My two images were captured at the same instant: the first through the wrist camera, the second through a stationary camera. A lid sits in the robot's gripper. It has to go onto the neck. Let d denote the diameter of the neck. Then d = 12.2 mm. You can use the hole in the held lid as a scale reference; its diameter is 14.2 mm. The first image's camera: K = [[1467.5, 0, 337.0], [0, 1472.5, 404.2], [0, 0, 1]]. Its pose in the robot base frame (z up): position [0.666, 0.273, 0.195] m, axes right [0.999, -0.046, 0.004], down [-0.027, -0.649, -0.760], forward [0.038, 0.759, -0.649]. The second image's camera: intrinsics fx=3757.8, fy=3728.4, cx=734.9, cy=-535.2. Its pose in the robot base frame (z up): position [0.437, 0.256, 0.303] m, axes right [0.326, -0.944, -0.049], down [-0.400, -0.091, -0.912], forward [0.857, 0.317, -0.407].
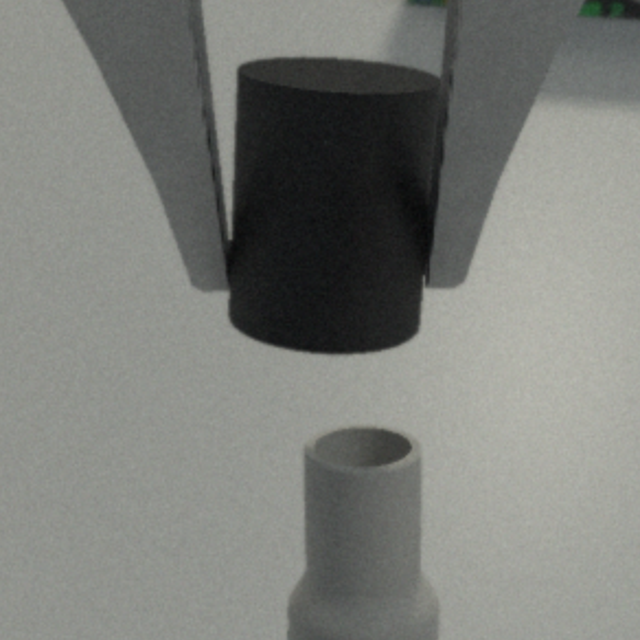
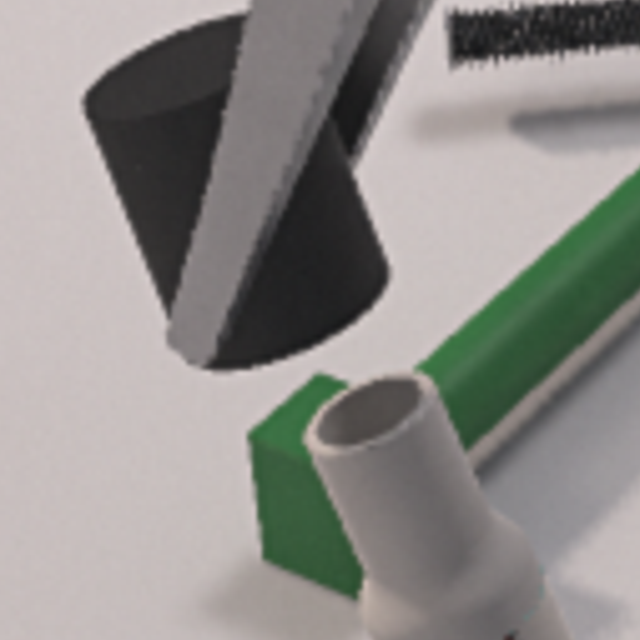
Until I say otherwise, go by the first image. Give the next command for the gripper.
Tilt the lid's rear end 4.2° to the left, pivoting on its leading end. Shift the lid 3.8 mm to the right. Then guide it straight on.
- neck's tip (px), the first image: [362, 446]
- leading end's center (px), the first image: [324, 322]
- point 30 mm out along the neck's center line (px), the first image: [361, 154]
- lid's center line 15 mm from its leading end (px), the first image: [333, 172]
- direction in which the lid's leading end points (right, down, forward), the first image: [-0.06, 0.92, 0.38]
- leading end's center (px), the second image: [287, 312]
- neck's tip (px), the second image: [369, 411]
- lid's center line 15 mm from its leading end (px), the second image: [226, 159]
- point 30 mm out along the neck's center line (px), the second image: [238, 124]
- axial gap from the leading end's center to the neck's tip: 13.2 mm
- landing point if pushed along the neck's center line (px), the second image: [345, 438]
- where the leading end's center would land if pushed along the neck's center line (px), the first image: [325, 445]
